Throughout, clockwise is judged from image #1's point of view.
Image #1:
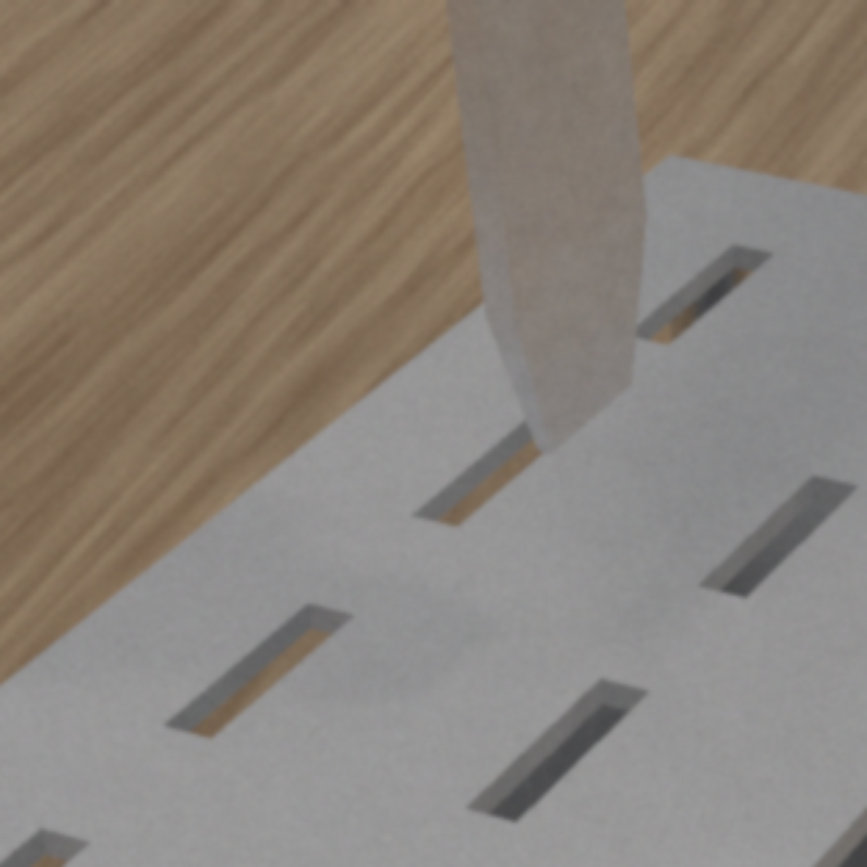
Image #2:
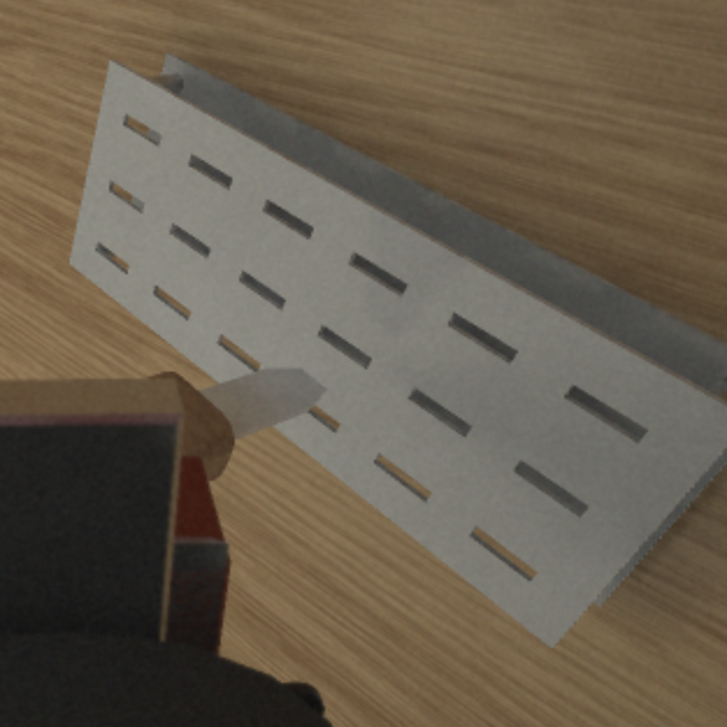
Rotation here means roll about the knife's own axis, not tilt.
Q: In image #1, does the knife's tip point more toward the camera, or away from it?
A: Away
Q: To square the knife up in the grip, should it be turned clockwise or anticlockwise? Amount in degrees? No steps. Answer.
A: 14 deg anticlockwise
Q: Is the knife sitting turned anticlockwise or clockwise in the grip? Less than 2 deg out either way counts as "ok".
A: Clockwise
